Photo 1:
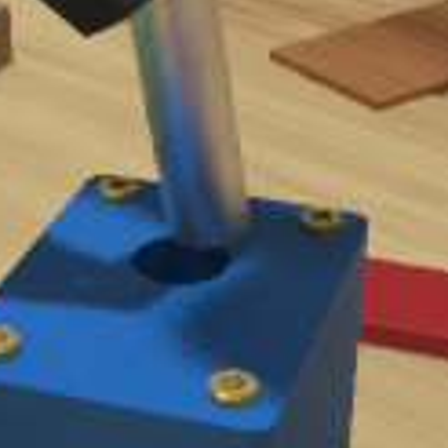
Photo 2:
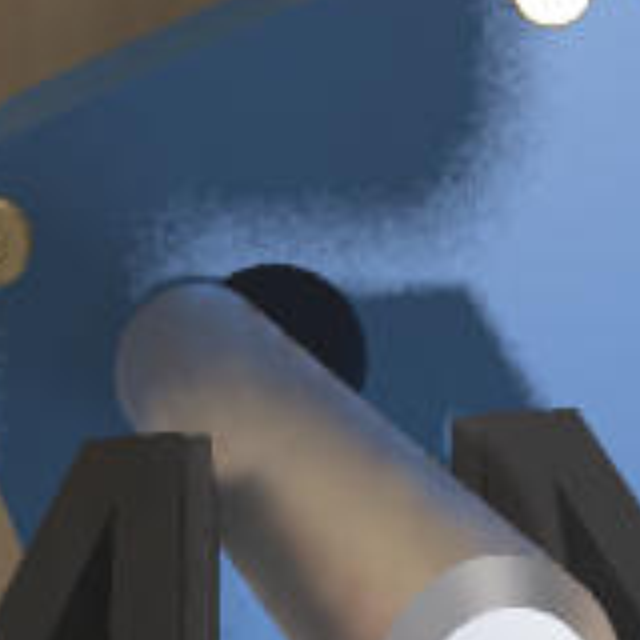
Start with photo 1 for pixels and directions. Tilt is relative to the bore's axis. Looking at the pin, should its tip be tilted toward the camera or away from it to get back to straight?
toward
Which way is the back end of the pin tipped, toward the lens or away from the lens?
Toward the lens
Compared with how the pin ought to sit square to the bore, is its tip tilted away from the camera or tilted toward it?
Away from the camera
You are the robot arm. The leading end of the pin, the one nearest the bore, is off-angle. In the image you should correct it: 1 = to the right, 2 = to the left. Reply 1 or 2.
2
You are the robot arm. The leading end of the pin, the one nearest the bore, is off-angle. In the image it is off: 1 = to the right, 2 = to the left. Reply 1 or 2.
1
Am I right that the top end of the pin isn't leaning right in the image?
Yes
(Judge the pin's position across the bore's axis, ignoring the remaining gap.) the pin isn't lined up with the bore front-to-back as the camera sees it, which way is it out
back, away from the camera
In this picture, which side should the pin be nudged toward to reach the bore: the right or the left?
It should be nudged toward the left.
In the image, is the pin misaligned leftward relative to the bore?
No
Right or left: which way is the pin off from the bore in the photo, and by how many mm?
Right, 4 mm
